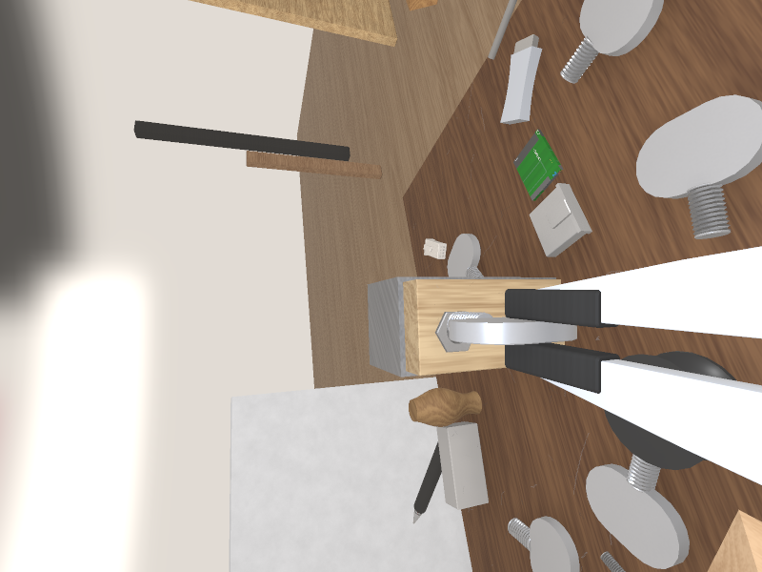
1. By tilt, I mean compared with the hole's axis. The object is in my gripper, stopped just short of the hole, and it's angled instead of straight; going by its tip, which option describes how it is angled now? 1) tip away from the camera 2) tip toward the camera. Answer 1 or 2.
2
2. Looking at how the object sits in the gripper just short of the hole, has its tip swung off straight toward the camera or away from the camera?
Its tip has swung 2° toward the camera.
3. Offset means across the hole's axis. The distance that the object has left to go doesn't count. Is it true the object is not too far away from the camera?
Yes
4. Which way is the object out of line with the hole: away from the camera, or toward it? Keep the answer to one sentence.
It is out of line toward the camera.
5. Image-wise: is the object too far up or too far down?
Too far up
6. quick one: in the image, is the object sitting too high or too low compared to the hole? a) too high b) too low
a
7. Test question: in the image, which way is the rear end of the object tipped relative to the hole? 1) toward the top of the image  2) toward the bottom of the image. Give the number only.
2
